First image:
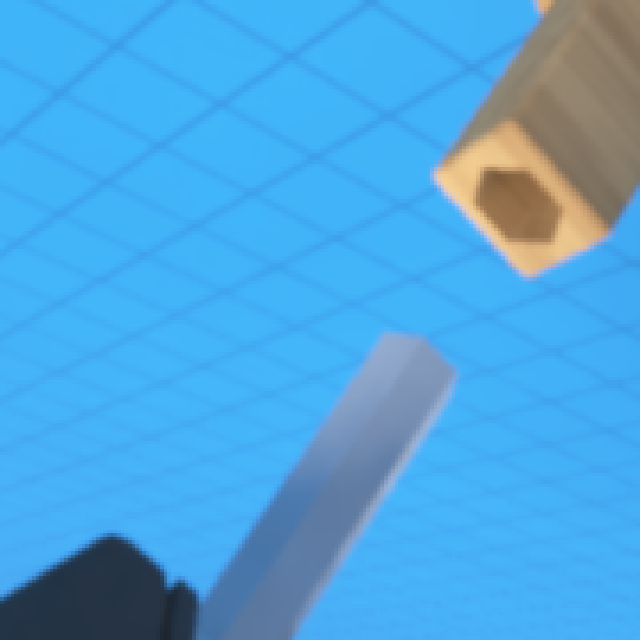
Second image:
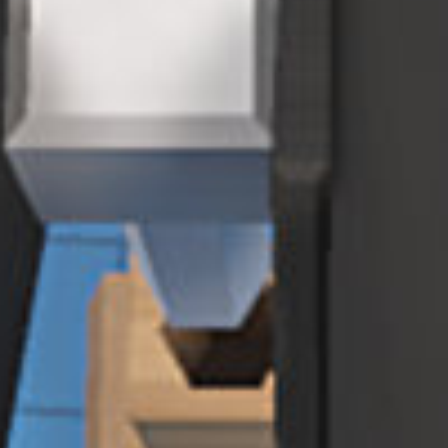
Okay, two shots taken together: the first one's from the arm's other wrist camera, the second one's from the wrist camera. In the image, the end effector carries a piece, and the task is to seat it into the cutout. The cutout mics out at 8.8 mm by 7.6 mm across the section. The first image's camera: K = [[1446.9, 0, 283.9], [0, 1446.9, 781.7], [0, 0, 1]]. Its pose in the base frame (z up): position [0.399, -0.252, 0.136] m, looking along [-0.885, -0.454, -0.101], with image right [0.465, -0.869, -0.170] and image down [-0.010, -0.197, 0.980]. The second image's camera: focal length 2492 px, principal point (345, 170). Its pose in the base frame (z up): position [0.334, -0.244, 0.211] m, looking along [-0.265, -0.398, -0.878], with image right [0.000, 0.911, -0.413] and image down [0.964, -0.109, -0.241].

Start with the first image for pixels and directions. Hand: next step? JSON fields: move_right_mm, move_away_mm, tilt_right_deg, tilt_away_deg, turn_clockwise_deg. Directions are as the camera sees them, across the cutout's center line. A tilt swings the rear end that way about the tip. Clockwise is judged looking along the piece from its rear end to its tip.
{"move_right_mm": -0.4, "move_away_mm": 0.0, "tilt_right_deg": 0, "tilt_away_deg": 0, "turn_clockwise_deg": 0}
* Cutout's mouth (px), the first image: (517, 206)
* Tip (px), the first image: (417, 365)
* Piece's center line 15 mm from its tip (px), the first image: (323, 507)
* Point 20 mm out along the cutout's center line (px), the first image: (399, 382)
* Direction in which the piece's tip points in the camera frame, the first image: [0.51, -0.81, 0.28]
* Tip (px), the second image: (205, 269)
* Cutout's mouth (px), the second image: (227, 330)
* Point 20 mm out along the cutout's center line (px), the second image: (210, 257)
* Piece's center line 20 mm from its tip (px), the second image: (183, 177)
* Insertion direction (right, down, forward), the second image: [0.00, 0.26, 0.96]
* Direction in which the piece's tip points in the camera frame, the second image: [0.00, 0.26, 0.97]
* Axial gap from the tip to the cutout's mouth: 17.8 mm
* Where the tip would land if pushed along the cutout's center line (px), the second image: (220, 332)
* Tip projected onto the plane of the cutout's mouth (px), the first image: (521, 209)
